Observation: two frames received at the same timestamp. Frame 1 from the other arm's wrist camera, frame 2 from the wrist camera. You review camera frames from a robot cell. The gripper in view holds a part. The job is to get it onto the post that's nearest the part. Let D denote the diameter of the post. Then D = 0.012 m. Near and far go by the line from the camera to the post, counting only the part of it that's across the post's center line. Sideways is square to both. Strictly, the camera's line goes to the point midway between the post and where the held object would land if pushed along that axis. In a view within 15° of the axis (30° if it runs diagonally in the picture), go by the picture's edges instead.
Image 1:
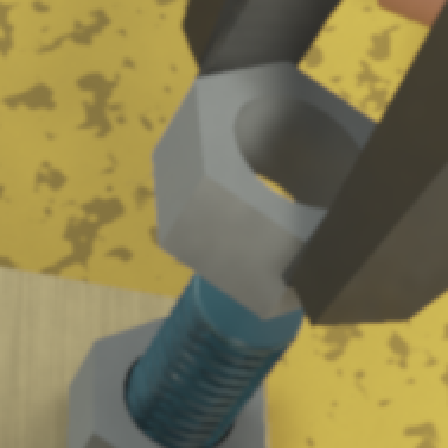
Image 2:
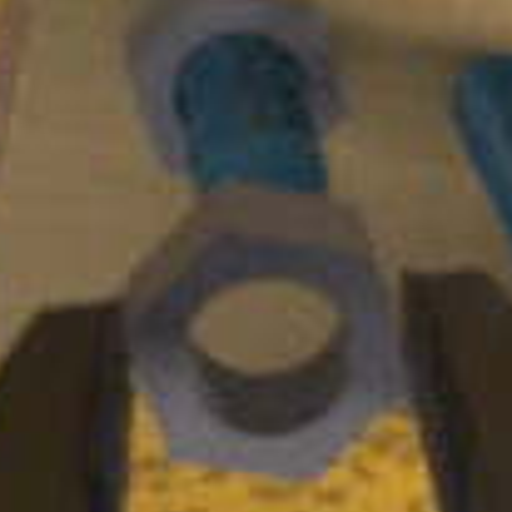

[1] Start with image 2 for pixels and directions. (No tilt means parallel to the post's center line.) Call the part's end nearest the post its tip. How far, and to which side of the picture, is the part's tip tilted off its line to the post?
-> 3° to the right

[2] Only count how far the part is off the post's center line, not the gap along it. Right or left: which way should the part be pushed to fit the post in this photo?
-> It should be pushed to the right.

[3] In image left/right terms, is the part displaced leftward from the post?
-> Yes

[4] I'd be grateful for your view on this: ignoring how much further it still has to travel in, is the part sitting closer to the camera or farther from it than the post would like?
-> farther

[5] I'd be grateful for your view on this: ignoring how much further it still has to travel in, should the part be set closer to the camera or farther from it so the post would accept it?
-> closer

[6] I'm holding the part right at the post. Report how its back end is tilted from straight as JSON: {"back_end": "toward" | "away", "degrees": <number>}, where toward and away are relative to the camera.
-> {"back_end": "toward", "degrees": 6}
